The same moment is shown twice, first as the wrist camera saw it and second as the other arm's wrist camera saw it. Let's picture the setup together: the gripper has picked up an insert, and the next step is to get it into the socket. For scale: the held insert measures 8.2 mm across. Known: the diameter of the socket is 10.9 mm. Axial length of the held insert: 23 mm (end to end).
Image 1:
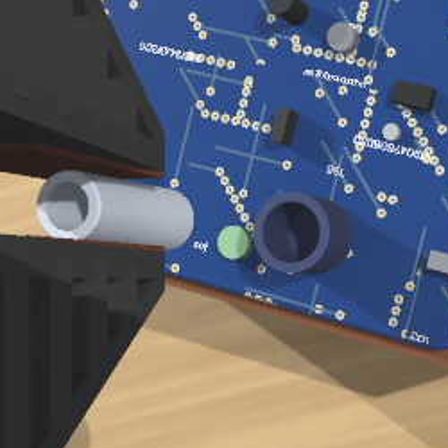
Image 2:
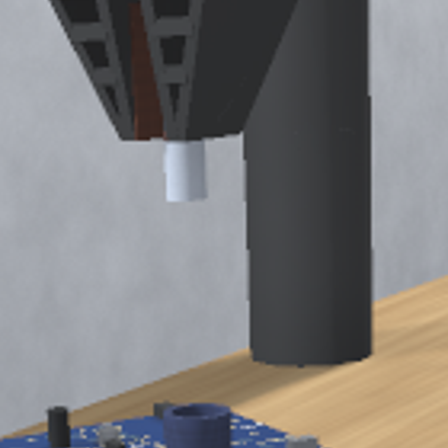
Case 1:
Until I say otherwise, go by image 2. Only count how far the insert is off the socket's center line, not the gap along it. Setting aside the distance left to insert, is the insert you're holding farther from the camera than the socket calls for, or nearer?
Nearer
